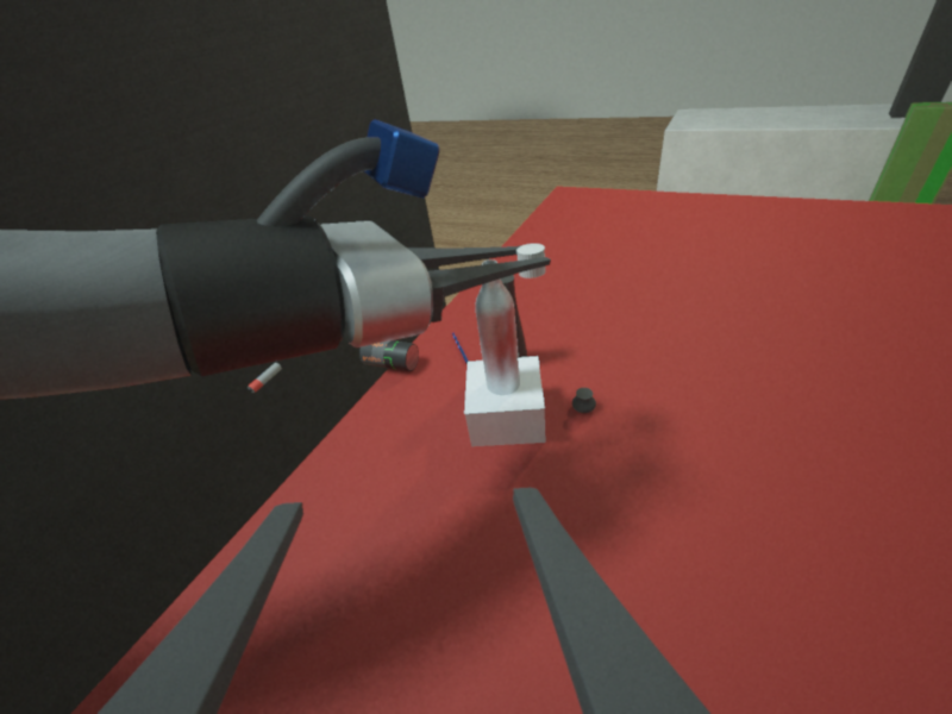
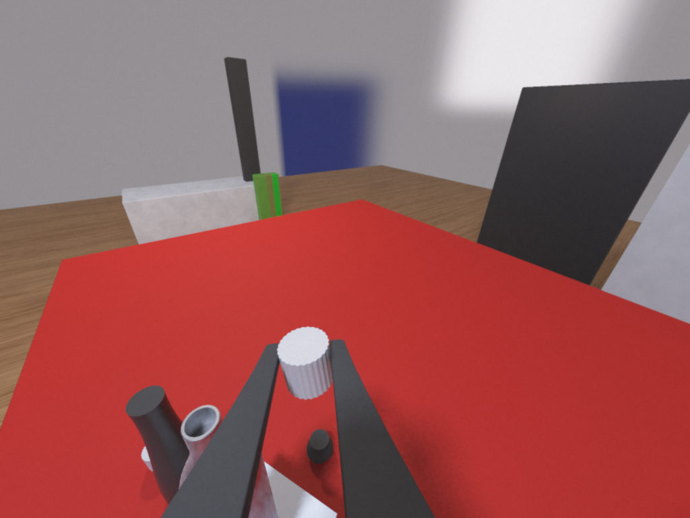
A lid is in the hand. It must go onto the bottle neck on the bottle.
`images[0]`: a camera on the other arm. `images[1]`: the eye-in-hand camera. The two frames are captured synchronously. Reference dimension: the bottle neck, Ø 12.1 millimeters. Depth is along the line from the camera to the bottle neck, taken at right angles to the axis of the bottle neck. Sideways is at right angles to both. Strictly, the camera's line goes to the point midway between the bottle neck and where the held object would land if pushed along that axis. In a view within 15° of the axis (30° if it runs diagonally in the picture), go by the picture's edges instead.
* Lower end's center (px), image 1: (532, 272)
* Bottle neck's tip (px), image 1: (489, 263)
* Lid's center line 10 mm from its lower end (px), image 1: (531, 259)
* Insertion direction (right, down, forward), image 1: [0.12, 0.76, 0.64]
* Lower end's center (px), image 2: (310, 377)
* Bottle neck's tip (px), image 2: (200, 421)
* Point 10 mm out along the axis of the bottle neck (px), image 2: (193, 403)
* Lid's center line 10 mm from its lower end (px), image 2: (306, 359)
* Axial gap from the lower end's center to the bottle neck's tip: 0.0022 m
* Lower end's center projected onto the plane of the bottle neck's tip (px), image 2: (310, 380)
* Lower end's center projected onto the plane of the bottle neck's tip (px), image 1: (532, 275)

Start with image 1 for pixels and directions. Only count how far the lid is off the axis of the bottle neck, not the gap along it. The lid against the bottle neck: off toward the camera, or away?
toward the camera

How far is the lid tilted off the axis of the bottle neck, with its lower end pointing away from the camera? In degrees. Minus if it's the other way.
-6.2

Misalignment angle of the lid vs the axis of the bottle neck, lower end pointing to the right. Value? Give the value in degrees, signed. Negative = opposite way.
1.4

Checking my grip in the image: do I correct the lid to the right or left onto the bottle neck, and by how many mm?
Left, 30.7 mm
